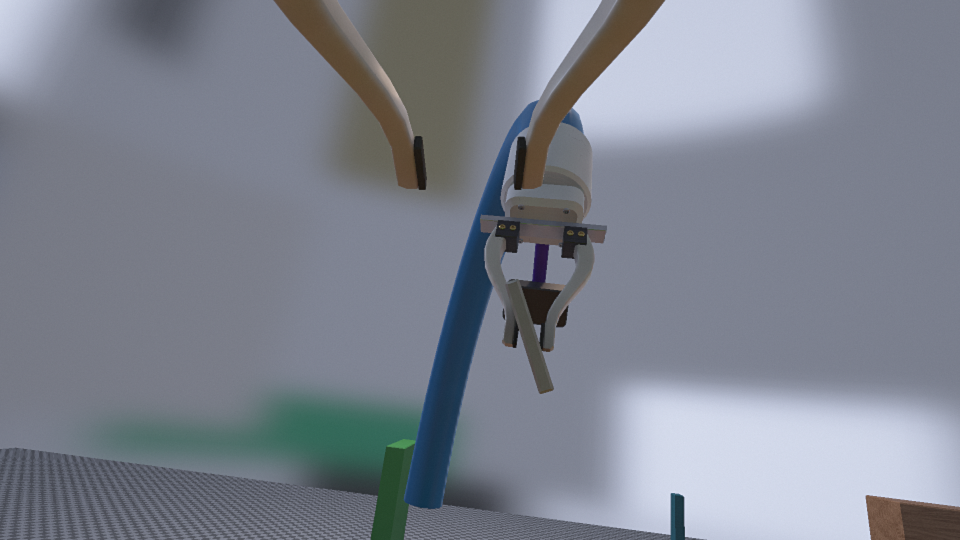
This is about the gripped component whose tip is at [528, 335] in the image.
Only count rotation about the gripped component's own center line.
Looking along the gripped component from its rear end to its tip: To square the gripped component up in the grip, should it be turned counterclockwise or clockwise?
Counterclockwise
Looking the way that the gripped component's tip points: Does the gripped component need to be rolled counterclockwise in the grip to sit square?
Yes
